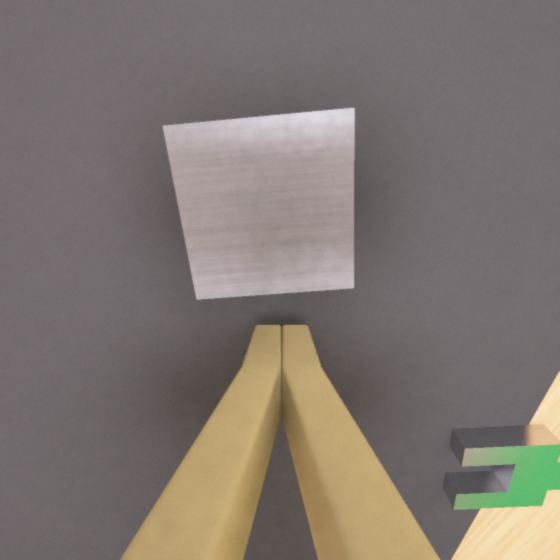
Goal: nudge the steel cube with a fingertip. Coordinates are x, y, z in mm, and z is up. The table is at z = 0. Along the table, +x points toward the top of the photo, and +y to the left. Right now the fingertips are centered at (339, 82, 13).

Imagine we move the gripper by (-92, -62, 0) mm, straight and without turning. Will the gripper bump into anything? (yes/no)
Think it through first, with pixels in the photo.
Path of the gripper's tip: (281, 349) to (411, 516)
Height above the table: 13 mm to 13 mm
Nothing is in the way.
Answer: no
